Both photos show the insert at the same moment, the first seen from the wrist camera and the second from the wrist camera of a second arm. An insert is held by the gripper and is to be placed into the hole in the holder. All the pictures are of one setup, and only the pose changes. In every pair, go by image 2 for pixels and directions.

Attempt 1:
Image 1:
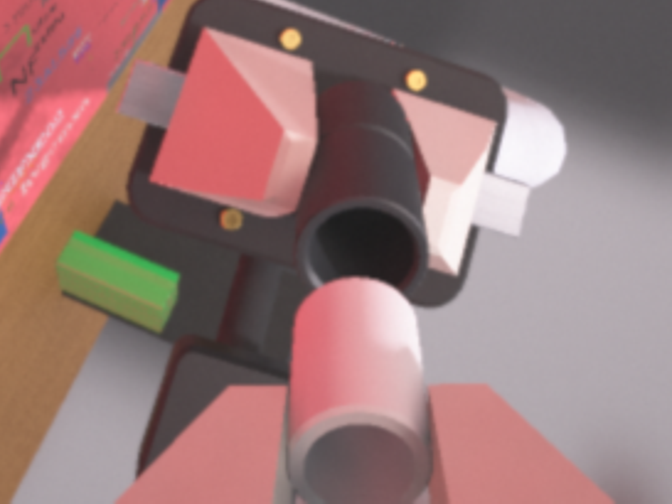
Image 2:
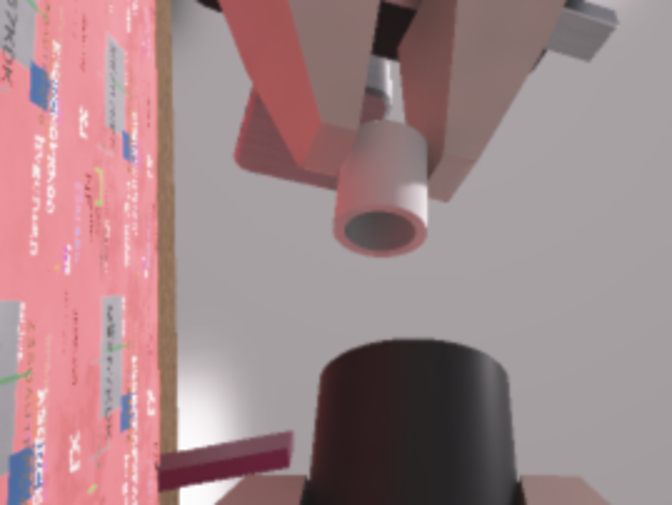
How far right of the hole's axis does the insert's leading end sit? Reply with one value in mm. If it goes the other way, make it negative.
-5.1
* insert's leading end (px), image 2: [380, 231]
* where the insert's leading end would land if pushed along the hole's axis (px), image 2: [370, 416]

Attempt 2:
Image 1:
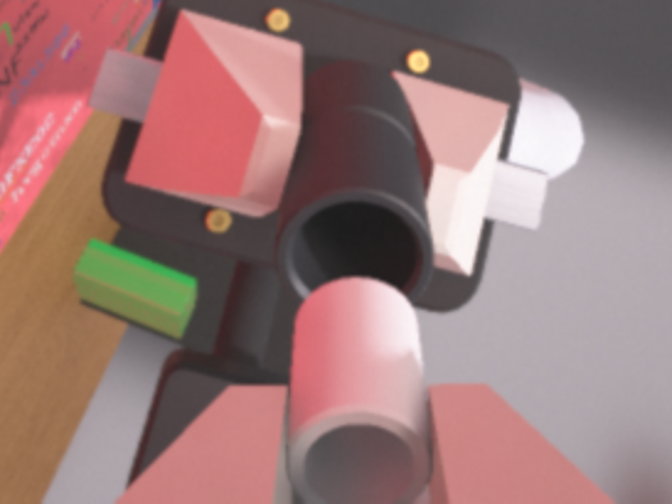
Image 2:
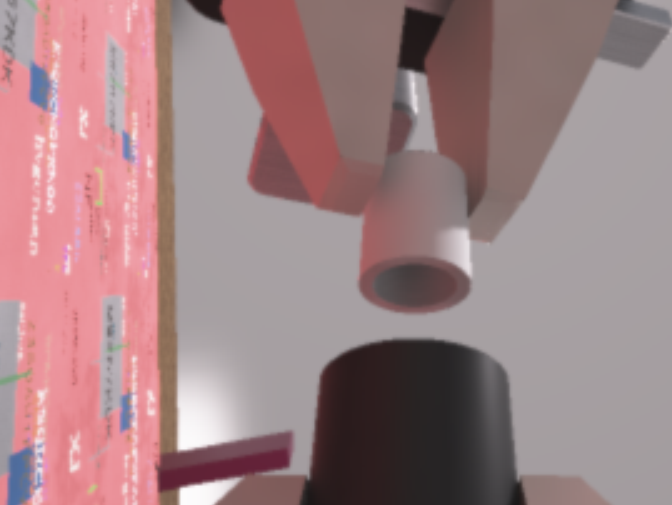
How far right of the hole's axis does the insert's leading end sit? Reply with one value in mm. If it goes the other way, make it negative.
0.0
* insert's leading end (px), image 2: [415, 286]
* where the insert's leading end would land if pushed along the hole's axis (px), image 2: [414, 380]

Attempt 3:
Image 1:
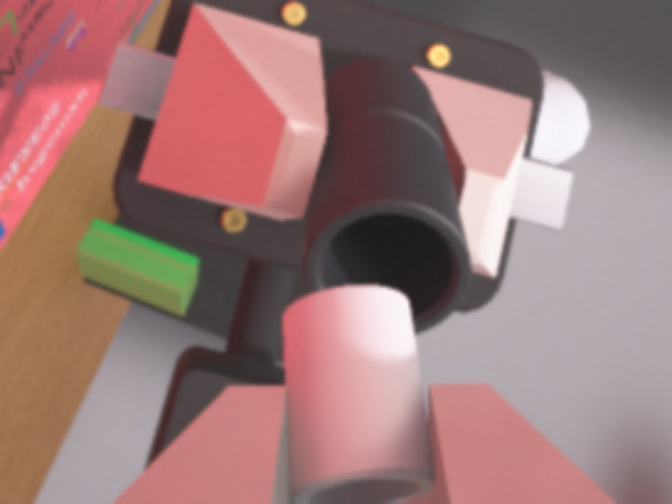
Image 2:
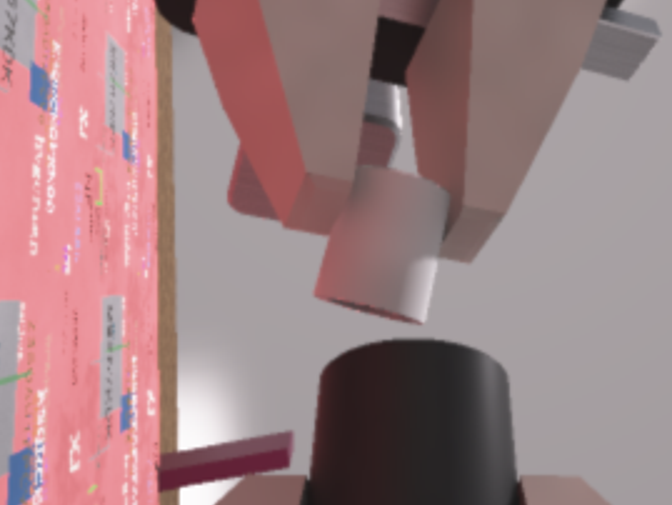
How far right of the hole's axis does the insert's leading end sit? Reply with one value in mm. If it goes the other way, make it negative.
-5.8
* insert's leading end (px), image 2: [368, 309]
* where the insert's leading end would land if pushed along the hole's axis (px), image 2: [363, 383]

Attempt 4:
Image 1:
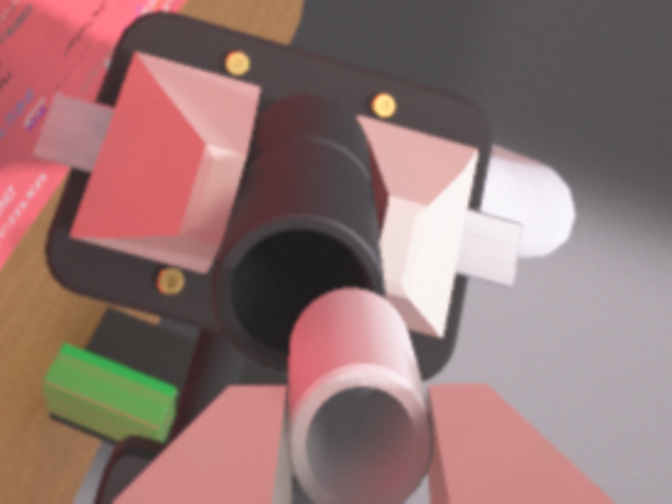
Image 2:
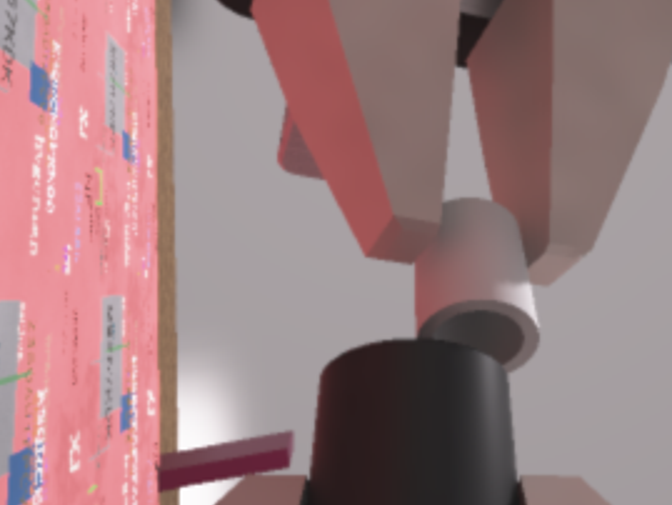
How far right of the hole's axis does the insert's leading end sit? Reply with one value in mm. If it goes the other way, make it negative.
7.5
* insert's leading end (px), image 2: [477, 341]
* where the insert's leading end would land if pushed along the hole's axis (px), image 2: [479, 370]

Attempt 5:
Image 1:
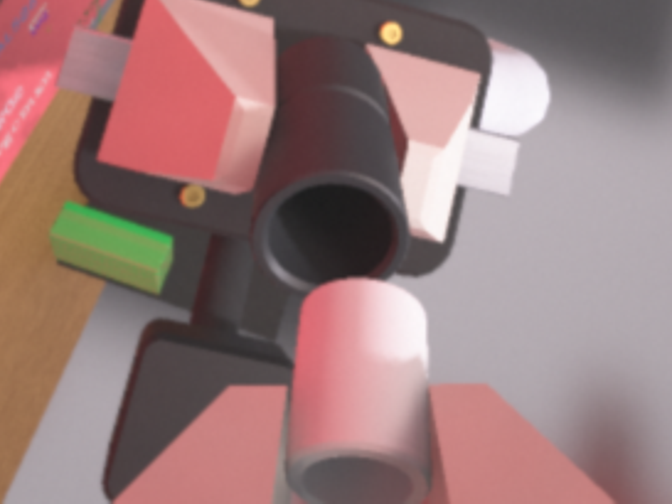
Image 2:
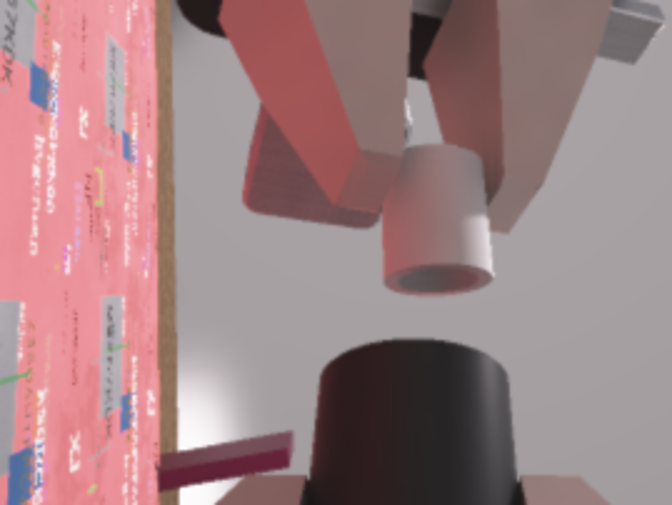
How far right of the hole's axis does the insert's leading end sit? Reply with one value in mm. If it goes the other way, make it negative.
3.0
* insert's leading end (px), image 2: [438, 280]
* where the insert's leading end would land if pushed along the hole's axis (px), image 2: [440, 386]
